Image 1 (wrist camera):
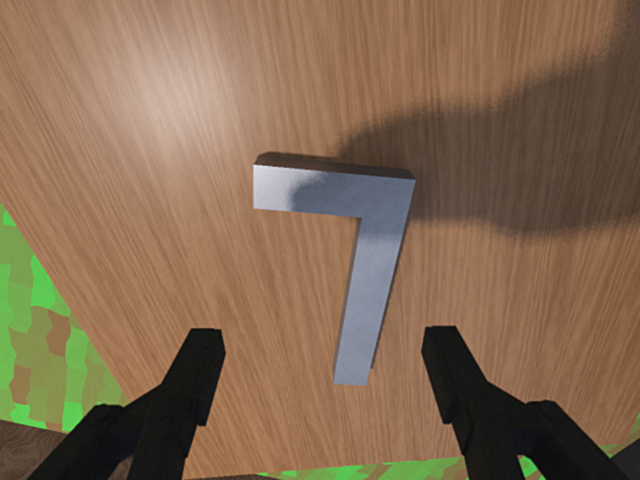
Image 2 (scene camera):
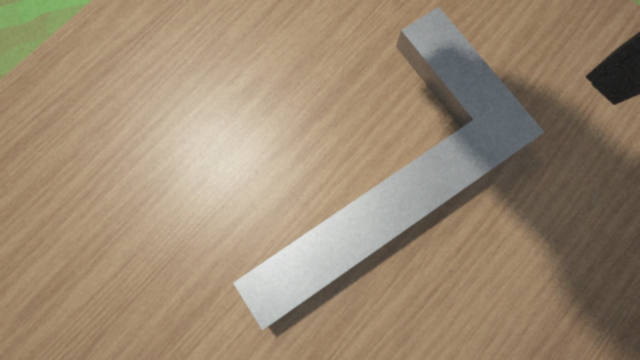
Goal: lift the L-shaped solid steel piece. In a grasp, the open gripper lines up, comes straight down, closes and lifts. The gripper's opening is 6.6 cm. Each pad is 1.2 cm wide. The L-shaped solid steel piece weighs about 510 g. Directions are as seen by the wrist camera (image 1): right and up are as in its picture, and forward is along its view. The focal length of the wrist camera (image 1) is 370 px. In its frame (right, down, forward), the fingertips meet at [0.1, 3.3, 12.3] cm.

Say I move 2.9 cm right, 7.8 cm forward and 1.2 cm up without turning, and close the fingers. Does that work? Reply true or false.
false
